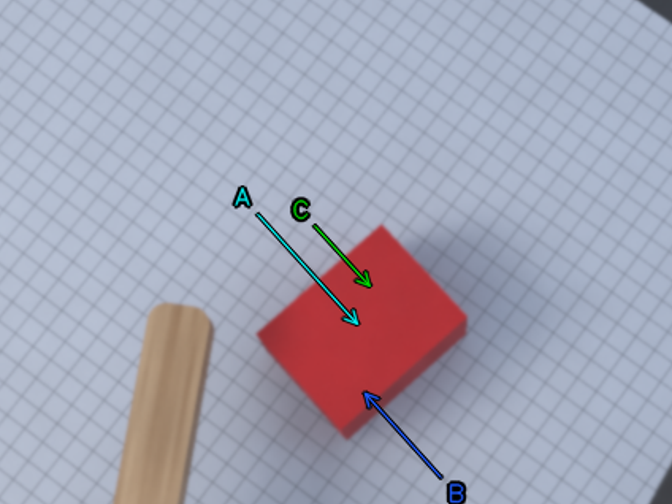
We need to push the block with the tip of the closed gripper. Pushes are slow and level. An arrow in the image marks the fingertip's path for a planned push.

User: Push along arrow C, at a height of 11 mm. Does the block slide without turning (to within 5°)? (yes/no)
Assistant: no
